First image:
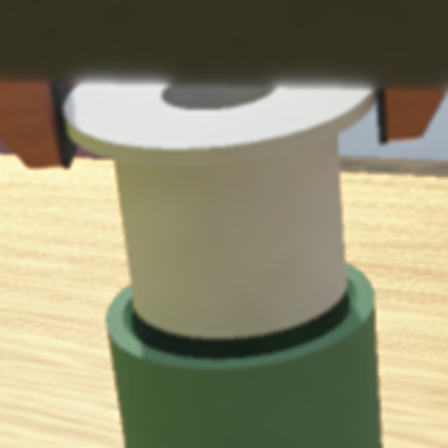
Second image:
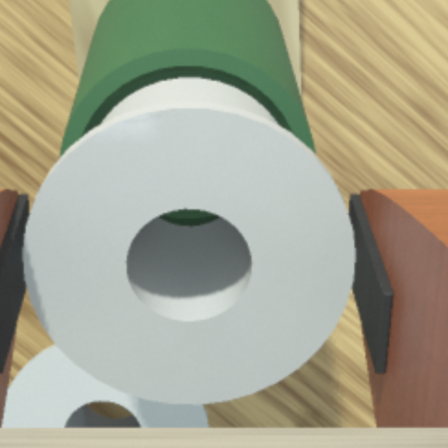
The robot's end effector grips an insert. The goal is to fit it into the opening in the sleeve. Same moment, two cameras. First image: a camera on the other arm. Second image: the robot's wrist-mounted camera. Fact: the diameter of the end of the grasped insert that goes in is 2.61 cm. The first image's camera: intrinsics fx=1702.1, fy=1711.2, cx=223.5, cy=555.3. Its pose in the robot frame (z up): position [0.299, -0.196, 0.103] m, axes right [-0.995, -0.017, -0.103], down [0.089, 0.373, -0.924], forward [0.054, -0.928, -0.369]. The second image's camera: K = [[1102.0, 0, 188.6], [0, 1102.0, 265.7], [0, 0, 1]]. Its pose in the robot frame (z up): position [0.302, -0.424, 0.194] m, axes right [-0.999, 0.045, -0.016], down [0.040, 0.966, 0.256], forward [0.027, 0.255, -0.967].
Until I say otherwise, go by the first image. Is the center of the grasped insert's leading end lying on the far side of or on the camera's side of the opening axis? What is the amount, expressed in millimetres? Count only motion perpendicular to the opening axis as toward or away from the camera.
Far side, 0.4 mm
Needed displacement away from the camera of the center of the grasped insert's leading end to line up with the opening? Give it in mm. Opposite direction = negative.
-0.4
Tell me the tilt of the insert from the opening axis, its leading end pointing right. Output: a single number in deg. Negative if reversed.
0
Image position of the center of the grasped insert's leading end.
(239, 287)
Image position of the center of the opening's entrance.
(239, 304)
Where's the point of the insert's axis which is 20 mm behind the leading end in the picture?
(223, 127)
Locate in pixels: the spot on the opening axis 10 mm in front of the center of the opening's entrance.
(231, 227)
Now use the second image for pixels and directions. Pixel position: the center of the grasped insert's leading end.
(189, 178)
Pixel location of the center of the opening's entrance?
(187, 174)
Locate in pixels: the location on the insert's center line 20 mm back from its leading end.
(189, 247)
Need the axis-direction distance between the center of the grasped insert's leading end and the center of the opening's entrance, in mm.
2.0 mm
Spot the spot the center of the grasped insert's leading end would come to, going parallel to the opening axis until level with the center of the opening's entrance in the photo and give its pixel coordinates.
(189, 172)
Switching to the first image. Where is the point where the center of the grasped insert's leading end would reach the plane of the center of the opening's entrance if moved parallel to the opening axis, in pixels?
(241, 302)
